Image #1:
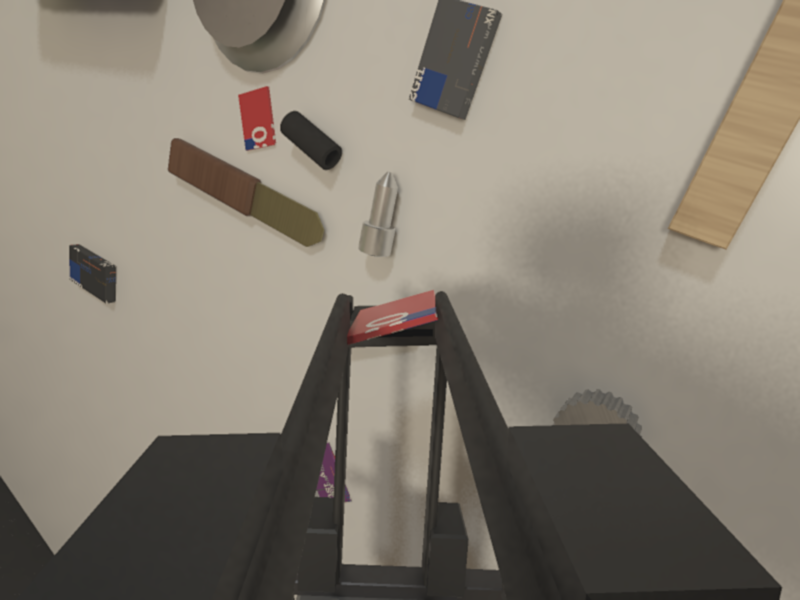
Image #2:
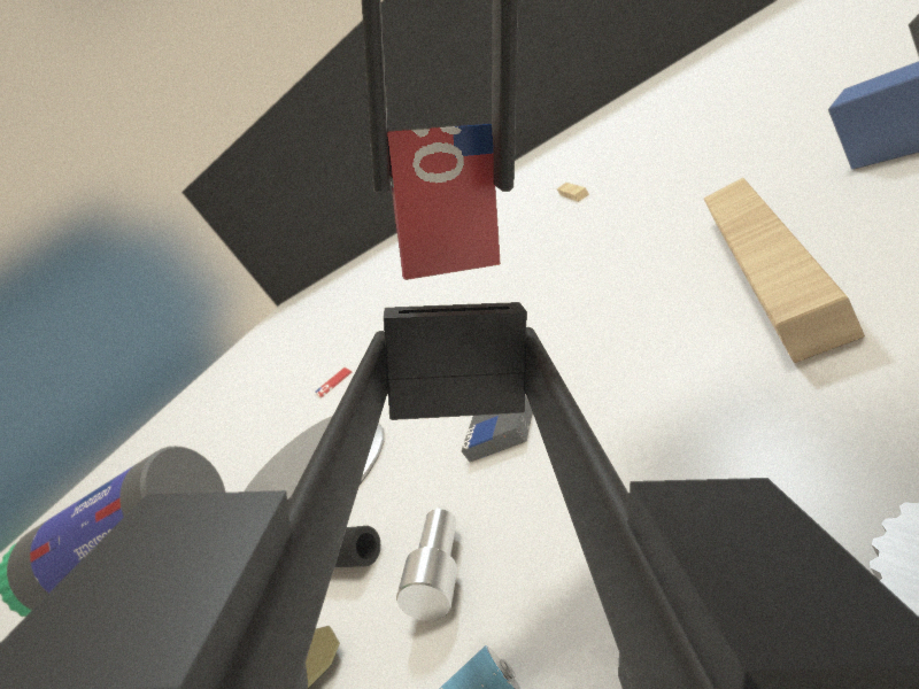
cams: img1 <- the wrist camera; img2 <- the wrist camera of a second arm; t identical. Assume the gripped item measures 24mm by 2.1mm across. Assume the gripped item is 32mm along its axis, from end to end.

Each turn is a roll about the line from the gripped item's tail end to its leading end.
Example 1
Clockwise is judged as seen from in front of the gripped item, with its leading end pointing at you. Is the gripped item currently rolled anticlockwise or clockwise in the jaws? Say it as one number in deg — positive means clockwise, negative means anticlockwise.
16
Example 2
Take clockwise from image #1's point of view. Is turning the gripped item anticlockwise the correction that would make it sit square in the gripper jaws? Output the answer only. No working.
no
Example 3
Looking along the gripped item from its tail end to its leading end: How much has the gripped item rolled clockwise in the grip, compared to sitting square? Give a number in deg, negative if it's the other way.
-16
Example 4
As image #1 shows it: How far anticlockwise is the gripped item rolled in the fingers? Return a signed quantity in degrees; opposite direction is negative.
16
